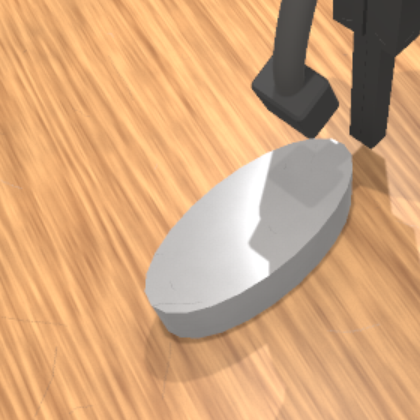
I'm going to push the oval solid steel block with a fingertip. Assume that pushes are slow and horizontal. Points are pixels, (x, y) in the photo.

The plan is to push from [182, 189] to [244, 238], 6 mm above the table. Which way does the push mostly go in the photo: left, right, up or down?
right

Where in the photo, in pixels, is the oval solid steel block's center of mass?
[257, 236]

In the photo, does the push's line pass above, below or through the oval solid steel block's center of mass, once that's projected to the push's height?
Through it

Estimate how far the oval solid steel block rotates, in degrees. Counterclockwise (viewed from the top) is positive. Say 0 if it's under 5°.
0
